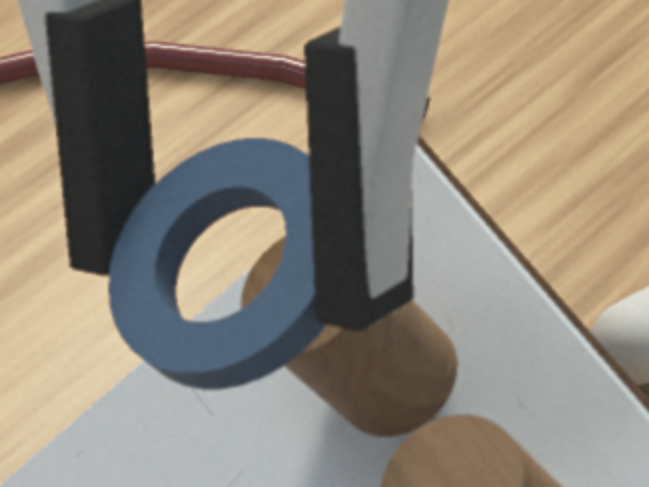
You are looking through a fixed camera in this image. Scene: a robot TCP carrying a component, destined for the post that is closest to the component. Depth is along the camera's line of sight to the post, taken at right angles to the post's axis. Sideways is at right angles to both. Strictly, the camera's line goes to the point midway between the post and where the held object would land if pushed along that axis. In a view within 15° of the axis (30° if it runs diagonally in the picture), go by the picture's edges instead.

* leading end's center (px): (240, 273)
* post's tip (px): (302, 289)
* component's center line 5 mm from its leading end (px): (224, 258)
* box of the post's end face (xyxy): [240, 226, 366, 353]
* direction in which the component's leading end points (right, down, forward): [0.59, 0.34, 0.74]
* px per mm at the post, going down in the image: 6.6
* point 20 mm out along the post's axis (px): (241, 232)
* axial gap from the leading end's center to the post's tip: 10.5 mm
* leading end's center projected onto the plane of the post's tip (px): (272, 301)
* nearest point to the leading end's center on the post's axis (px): (271, 260)
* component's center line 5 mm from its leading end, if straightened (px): (224, 259)
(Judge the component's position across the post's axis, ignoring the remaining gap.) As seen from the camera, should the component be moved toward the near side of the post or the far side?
near
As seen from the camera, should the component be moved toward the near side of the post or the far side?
near
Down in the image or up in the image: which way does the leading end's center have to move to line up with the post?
up
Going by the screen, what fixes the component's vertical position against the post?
Bring it higher
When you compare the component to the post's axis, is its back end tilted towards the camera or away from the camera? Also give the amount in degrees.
away, 1 degree
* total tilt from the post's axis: 1 degree
